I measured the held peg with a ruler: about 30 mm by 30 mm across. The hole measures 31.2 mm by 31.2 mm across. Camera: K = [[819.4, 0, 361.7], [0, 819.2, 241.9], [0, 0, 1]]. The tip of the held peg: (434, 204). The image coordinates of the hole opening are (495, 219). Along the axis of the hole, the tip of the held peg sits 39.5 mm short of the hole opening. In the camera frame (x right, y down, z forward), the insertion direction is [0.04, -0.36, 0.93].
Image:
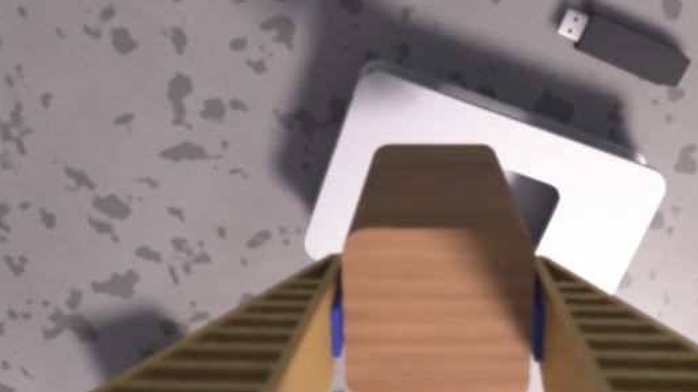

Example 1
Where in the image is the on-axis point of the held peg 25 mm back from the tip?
(435, 234)
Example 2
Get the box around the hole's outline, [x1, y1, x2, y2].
[426, 153, 566, 281]
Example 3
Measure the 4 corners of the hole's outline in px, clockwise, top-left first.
(465, 153), (566, 189), (523, 281), (426, 248)
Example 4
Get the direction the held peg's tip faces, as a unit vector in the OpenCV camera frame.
[0.08, -0.30, 0.95]
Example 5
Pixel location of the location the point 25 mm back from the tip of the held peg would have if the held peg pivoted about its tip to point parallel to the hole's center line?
(439, 242)
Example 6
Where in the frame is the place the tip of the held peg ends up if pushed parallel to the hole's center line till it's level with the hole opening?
(428, 160)
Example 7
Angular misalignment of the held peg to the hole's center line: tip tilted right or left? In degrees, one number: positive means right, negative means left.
+1
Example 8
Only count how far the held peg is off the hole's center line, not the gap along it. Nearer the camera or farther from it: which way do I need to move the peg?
Farther from it.
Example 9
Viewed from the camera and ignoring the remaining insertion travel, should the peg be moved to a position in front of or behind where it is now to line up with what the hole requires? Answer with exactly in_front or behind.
behind
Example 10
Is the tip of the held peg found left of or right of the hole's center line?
left
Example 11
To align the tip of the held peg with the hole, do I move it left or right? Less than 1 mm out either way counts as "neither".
right
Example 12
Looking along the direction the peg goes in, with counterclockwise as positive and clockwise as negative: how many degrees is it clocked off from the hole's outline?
21°
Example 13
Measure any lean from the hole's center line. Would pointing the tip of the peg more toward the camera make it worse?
No
